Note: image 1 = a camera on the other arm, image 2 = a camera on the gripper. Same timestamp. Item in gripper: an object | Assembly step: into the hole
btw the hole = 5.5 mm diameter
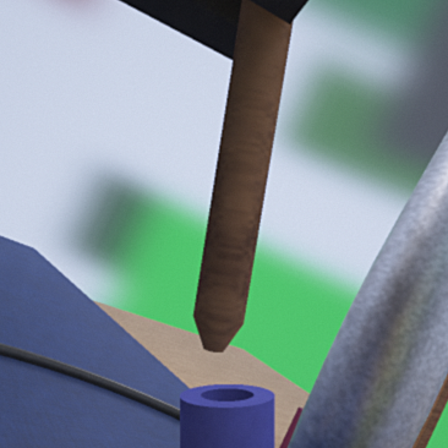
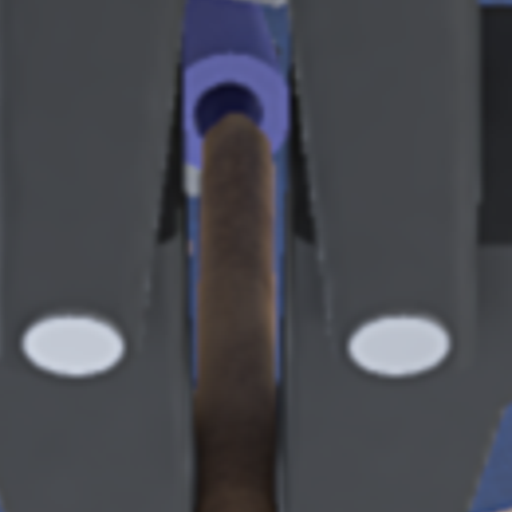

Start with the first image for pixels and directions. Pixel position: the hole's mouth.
[227, 394]
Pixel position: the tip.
[213, 349]
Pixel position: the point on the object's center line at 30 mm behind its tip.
[261, 50]
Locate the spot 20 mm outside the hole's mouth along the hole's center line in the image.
[227, 200]
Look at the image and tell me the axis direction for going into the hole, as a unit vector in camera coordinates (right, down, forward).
[0.00, 1.00, -0.02]
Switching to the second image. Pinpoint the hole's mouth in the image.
[227, 115]
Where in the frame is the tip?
[236, 125]
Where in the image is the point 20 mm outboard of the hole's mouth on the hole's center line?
[263, 246]
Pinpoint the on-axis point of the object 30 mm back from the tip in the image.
[236, 395]
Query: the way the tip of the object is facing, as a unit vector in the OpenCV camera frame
[0.00, -0.77, 0.64]
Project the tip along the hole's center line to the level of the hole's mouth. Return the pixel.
[228, 97]
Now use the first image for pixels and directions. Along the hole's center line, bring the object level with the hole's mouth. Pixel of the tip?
[213, 395]
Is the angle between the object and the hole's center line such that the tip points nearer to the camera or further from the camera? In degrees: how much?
Further, 6°
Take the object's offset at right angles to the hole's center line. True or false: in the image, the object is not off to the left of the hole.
False
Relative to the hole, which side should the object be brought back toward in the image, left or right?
Right
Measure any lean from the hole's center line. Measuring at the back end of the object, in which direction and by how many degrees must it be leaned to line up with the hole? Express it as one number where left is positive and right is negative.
+9°
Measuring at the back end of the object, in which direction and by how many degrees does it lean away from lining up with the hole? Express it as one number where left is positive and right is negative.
-9°
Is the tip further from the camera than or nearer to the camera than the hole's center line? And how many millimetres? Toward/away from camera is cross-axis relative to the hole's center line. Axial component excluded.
0 mm
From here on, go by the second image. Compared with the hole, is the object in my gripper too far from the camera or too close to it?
It's too close to the camera.
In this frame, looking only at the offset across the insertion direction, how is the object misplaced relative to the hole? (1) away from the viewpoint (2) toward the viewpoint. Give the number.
2
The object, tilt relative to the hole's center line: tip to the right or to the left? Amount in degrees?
Right, 9°
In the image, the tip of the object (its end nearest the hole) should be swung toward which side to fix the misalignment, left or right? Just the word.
left
